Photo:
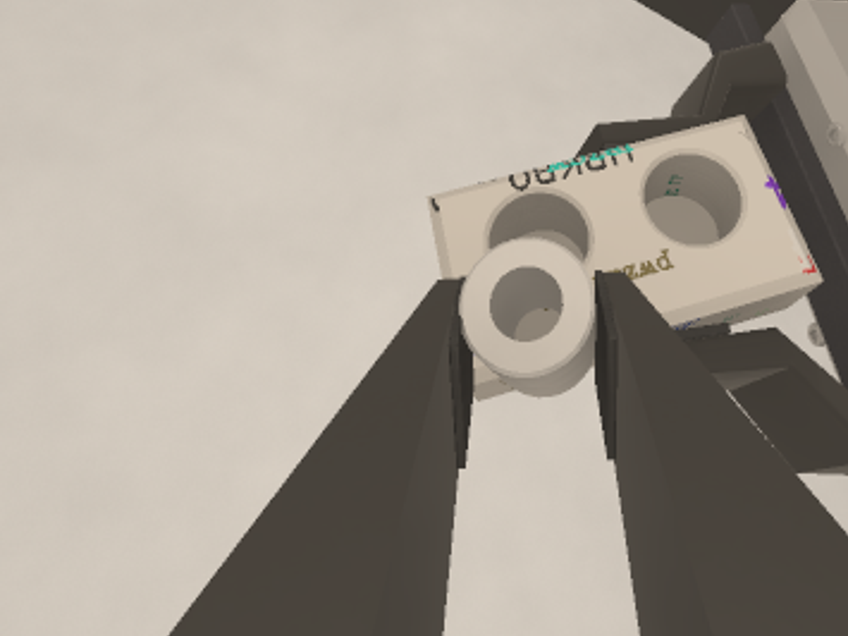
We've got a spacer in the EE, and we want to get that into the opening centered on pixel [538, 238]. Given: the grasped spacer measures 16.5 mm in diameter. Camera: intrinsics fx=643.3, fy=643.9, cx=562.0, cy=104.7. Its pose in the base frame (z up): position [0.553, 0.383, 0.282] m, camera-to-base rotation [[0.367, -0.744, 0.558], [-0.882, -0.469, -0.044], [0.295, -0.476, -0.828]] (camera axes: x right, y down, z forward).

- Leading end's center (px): (543, 338)
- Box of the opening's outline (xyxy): [488, 191, 589, 289]
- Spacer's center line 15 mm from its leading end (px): (533, 317)
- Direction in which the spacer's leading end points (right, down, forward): [0.06, 0.49, 0.87]
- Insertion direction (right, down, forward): [0.01, 0.50, 0.87]
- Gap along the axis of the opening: 1.8 mm
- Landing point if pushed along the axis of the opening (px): (543, 340)
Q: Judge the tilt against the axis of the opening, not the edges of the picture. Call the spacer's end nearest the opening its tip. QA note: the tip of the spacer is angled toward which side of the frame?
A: Right
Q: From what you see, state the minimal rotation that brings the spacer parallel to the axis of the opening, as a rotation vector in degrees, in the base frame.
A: [2, 1, 0]
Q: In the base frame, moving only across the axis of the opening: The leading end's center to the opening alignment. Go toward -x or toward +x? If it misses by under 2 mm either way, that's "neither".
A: +x
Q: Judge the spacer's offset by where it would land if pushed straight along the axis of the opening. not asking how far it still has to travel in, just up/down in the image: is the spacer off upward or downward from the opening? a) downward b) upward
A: a
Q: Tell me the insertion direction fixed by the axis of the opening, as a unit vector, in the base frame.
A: [0.12, -0.28, -0.95]
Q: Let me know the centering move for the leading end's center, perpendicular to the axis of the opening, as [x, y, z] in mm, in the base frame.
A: [14.5, 7.1, -0.3]
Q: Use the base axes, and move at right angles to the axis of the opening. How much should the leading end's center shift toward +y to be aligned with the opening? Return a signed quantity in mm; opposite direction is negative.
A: 7.1
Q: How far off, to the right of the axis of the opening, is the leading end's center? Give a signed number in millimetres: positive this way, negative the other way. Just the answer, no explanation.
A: 1.0
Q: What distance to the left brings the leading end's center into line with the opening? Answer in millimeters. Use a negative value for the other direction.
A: 1.0
